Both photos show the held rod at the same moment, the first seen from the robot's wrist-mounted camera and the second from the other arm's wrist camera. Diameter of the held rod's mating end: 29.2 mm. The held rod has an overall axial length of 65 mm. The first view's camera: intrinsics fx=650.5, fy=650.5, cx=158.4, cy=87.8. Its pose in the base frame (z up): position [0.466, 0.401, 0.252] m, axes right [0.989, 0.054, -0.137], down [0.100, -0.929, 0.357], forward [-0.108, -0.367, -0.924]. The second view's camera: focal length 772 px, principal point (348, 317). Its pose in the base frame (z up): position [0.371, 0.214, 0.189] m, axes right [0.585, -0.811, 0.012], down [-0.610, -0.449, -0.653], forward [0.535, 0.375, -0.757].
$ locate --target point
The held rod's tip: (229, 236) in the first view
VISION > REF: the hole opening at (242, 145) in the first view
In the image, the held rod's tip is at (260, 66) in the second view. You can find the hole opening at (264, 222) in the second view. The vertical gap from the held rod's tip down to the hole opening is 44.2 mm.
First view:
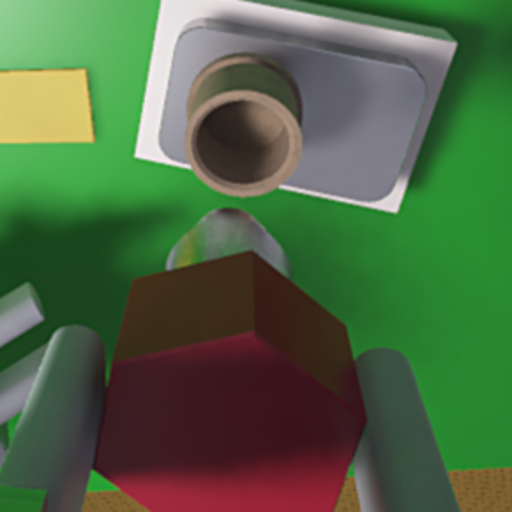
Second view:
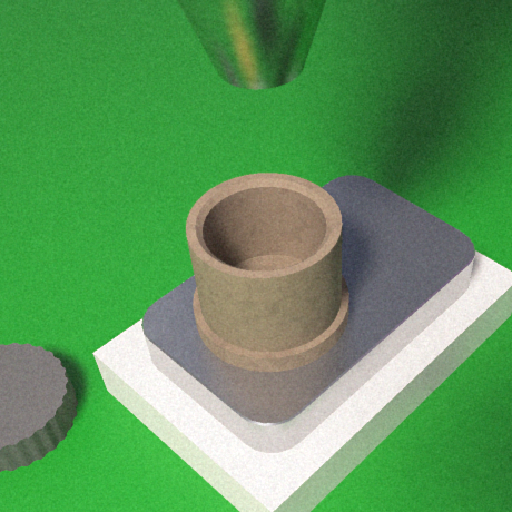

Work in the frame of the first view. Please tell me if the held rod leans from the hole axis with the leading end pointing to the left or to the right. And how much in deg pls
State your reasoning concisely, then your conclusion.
Leading end at (229, 236)
50 mm back along its center line: (225, 382)
If it were straight, that would be at (219, 388)
The difference has a component of 5.4 px to the right
At about 5.42 px/mm, that's 5.4 / 5.42 = 1.0 mm
Its rear end leans asin(1.0 / 50) = 1° that way, so its leading end points to the left
So: Left, 1 degree
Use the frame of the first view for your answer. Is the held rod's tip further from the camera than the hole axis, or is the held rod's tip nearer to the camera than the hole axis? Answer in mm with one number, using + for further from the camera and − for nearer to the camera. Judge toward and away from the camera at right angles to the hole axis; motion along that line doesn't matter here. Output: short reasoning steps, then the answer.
The first view: leading end at (229, 236), hole at (242, 145)
The second view: leading end at (260, 66), hole at (264, 222)
Let g be the gap along the axis, d the offset away from the first view's camera, and s the offset to the right in the first view
s ≈ -2.3 mm
In the first view it looks 23.5 mm out along the axis: 0.44 g + 0.9 d + 0.01 s = 23.5
In the second view it looks 29.7 mm out along the axis: 0.74 g - 0.43 d + 0.51 s = 29.7
Solving: g = 44.3 mm, d = 4.5 mm
So: 4.5
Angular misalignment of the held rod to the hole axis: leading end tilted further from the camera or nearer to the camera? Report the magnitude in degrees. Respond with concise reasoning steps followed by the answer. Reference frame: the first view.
If it were straight, the held rod would be seen about 34° from end-on
It's seen about 32° from end-on
Its rear end leans 34 - 32 = 2° nearer to the camera, so its leading end points further from the camera
So: Further, 2 degrees
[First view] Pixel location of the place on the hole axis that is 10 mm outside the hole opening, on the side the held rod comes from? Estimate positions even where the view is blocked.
(241, 159)
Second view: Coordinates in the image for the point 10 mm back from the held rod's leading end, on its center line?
(255, 15)
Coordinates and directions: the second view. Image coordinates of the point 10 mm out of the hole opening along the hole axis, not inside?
(261, 189)
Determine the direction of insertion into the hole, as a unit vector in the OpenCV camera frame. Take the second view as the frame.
[-0.01, 0.65, 0.76]
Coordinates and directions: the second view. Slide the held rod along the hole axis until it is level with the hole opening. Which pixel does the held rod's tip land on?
(274, 235)
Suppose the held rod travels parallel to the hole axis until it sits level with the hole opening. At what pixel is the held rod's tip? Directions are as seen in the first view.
(234, 157)
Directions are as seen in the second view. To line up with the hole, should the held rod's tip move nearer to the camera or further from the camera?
Further
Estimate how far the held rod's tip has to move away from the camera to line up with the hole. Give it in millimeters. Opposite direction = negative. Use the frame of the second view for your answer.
4.8
